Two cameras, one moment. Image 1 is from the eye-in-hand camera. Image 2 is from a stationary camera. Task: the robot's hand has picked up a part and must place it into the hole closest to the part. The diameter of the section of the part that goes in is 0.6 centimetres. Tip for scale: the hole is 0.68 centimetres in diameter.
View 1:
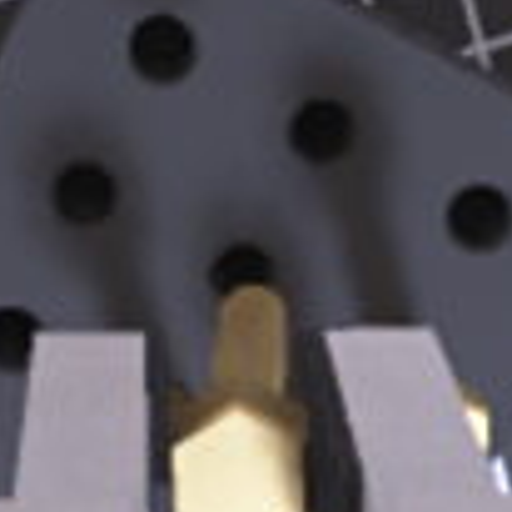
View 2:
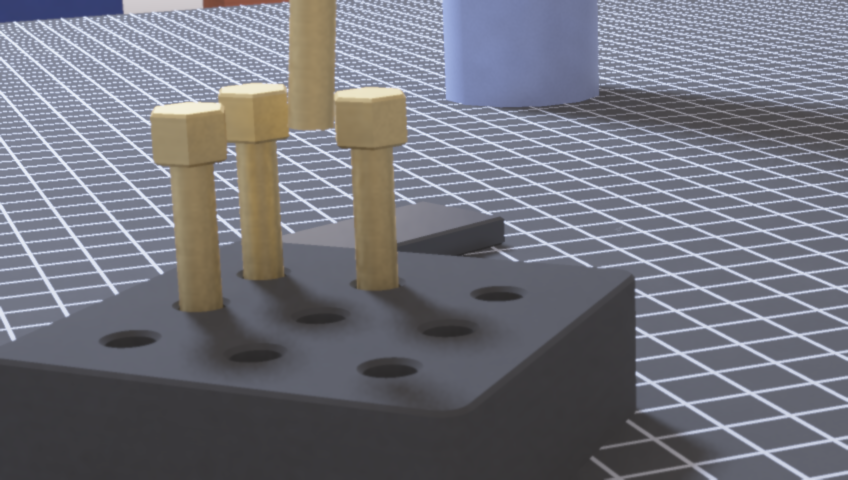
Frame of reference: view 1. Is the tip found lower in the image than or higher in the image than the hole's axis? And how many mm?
Higher, 3 mm

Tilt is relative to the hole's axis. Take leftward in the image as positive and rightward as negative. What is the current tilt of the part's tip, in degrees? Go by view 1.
-4°

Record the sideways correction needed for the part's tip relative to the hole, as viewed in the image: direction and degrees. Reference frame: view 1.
Left, 4°
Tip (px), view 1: (253, 317)
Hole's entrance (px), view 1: (243, 277)
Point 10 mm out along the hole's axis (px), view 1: (247, 302)
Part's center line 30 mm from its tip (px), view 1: (243, 434)
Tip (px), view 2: (310, 127)
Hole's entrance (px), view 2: (320, 315)
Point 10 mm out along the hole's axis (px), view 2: (316, 243)
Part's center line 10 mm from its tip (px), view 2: (312, 50)
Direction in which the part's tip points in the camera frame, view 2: [-0.03, 0.98, 0.21]
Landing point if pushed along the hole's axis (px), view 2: (321, 321)
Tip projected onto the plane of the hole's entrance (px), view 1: (242, 249)

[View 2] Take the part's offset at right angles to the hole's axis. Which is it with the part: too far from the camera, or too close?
Too close to the camera, 3 mm.

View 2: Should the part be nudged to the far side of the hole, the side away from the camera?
Yes
